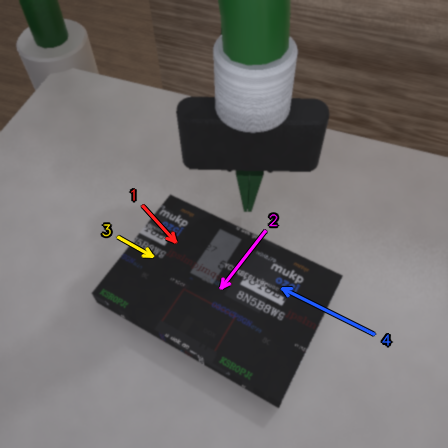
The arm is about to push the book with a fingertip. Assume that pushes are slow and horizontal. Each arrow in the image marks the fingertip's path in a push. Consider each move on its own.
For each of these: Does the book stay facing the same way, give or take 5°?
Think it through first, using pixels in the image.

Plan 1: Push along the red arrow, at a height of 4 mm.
Center of mass: [218, 289]
Path: [143, 206] to [175, 241]
Looking along the push, its line passes 2 mm left of the center of mass.
That leaves almost no lever to turn it.
Answer: Yes

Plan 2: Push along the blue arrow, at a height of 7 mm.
Center of mass: [218, 289]
Path: [373, 334] to [282, 288]
Looking along the push, its line passes 30 mm right of the center of mass.
Pushing on the right turns it counterclockwise.
Answer: No
